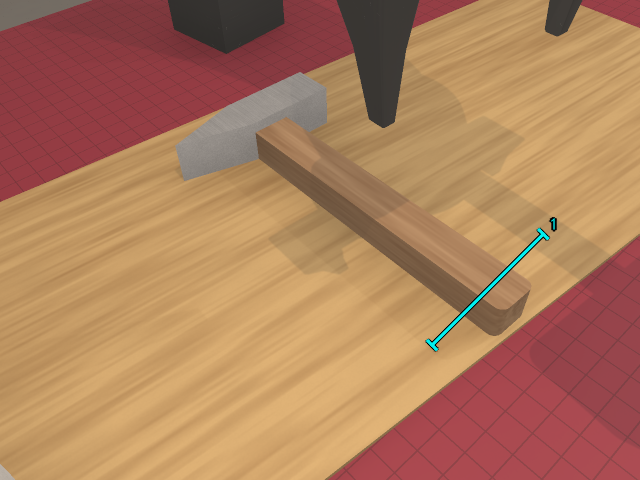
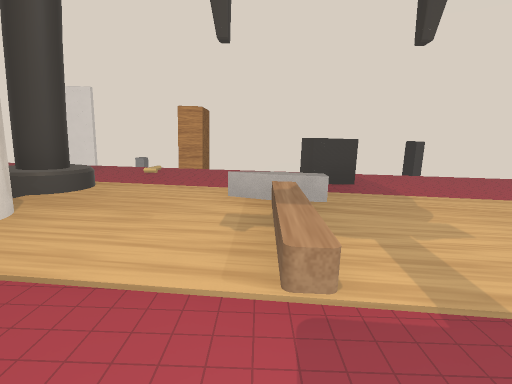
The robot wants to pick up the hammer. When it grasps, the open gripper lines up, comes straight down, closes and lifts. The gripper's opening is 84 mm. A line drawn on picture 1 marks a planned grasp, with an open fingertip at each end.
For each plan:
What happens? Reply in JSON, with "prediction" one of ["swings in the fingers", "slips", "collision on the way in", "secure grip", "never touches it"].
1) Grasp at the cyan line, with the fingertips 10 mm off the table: {"prediction": "swings in the fingers"}
